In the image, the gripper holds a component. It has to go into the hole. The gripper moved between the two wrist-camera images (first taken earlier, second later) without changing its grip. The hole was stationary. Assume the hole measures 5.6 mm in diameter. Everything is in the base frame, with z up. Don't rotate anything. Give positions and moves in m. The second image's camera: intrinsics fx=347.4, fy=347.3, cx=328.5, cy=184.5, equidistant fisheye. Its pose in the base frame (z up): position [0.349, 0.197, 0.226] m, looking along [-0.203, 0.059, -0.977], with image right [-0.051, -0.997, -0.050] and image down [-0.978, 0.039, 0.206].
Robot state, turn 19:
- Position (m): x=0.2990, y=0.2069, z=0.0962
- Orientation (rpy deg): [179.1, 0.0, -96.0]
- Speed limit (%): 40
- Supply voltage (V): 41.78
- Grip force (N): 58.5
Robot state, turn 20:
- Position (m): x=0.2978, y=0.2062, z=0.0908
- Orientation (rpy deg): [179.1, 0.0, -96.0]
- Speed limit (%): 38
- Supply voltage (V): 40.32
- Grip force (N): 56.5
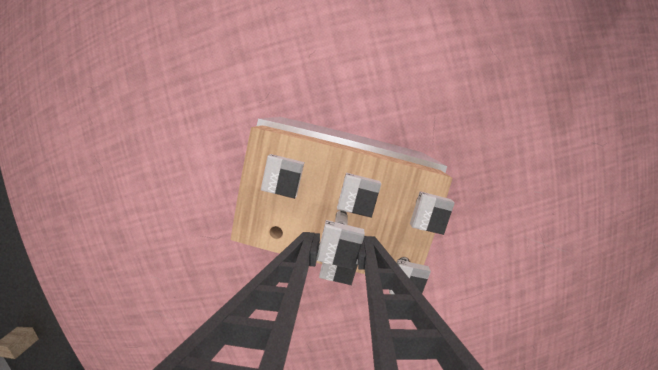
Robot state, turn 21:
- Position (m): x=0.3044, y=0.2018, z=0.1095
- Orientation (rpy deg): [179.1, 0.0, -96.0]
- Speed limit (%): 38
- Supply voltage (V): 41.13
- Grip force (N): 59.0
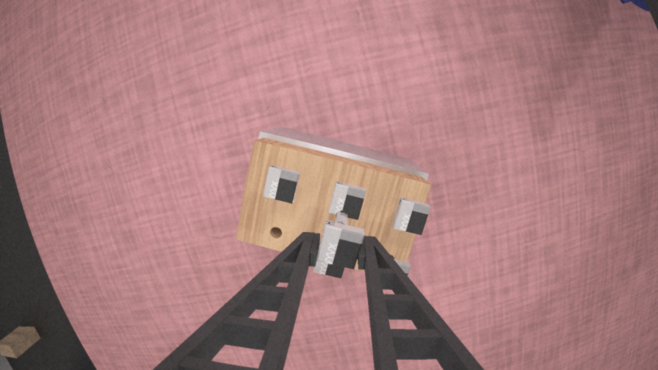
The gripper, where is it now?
x=0.3044, y=0.2018, z=0.1095

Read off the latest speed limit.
38%
